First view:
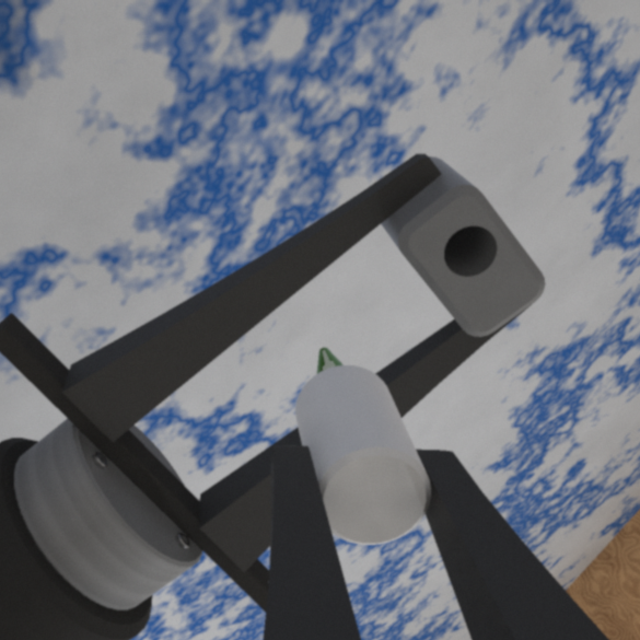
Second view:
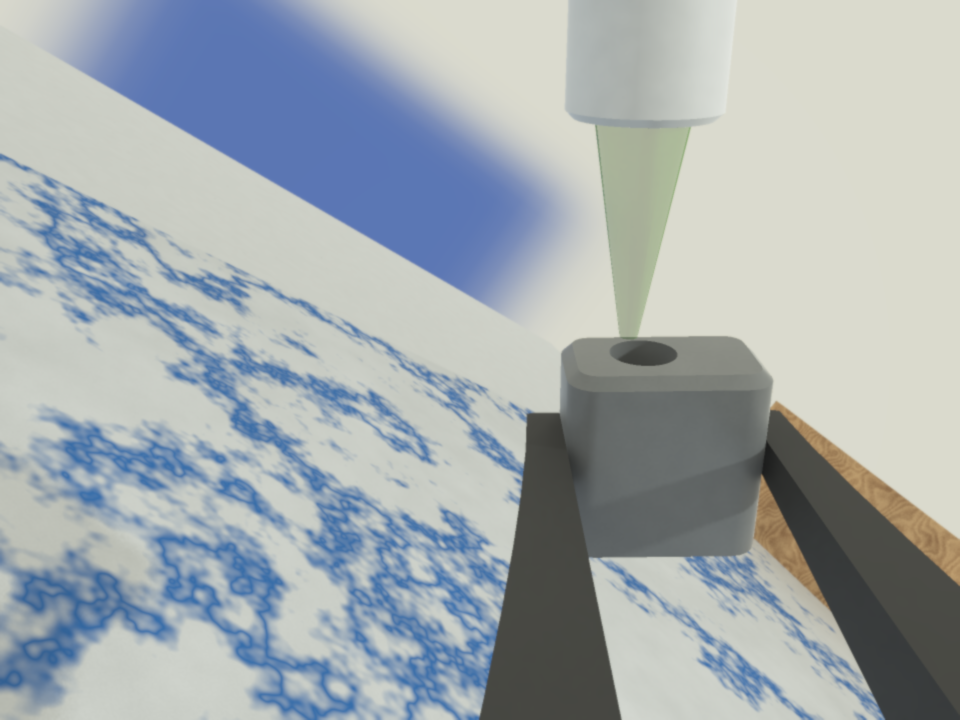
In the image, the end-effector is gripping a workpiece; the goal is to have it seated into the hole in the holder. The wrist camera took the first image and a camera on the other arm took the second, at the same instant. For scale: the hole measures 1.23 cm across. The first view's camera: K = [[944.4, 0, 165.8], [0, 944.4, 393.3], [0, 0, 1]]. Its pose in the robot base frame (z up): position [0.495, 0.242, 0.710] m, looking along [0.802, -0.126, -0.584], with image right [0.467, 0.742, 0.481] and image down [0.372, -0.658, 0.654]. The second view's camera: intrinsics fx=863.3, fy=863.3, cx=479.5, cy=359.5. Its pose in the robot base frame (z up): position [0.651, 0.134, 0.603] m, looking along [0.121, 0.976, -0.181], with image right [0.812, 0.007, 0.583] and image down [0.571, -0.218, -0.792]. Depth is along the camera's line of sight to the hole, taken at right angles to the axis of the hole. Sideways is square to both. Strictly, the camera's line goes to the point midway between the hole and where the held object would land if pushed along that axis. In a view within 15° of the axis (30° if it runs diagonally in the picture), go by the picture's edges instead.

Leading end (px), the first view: (324, 352)
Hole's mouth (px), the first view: (470, 251)
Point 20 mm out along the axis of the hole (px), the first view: (495, 277)
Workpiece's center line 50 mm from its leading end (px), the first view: (361, 460)
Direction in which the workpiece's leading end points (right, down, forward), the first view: [0.02, -0.43, 0.90]
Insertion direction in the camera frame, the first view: [0.03, -0.42, 0.91]
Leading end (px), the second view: (628, 336)
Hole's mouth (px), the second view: (643, 352)
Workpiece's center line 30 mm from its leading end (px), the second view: (644, 102)
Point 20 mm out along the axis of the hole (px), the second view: (649, 245)
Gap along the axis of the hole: 18.4 mm
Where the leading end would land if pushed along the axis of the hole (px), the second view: (621, 457)
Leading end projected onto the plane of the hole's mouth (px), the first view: (314, 323)
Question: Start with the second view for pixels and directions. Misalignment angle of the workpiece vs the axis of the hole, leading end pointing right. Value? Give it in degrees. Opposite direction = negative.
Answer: -1
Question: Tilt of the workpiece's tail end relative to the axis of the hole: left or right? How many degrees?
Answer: Right, 1°
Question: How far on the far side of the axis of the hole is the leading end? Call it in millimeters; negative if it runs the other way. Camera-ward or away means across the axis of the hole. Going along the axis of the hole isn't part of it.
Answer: -39.6
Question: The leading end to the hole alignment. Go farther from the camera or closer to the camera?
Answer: Farther
